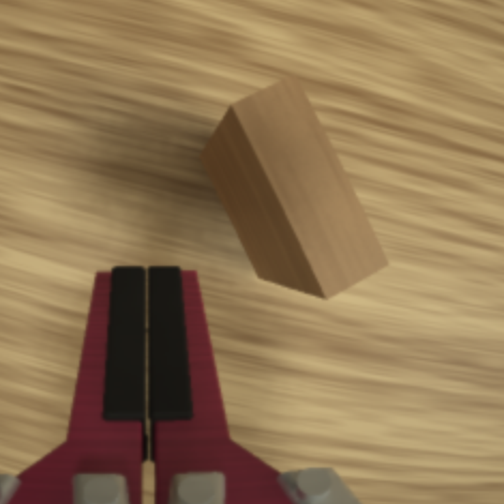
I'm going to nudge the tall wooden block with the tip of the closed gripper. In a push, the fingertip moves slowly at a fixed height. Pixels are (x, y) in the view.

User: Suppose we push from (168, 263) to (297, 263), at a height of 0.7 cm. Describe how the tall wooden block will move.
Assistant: It slides, and turns counterclockwise by about 35° (seen from above).

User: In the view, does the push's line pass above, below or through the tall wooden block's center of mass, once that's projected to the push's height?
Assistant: Below it

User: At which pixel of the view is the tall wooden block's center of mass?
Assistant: (273, 198)

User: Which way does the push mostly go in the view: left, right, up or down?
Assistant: right
